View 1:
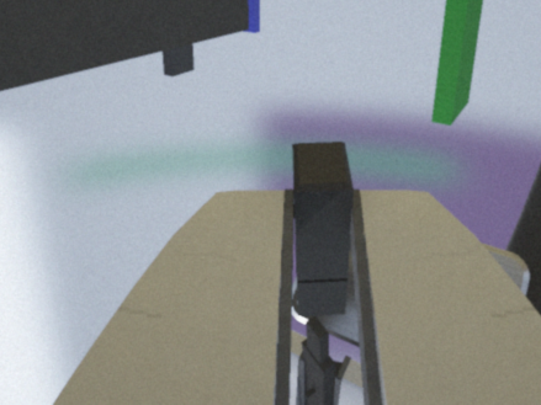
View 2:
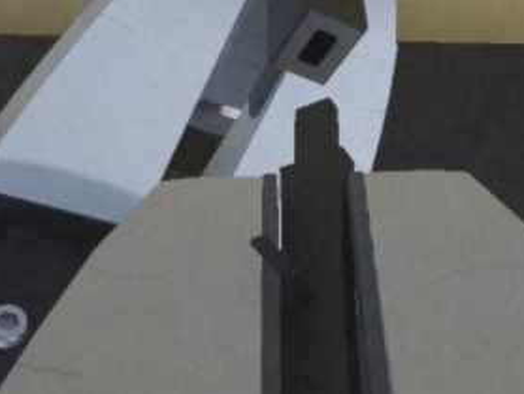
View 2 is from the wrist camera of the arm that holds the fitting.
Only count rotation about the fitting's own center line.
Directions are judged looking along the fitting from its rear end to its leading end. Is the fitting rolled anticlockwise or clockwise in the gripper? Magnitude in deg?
Anticlockwise, 28°

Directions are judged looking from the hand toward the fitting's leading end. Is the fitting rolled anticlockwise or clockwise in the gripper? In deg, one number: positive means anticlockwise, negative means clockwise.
28
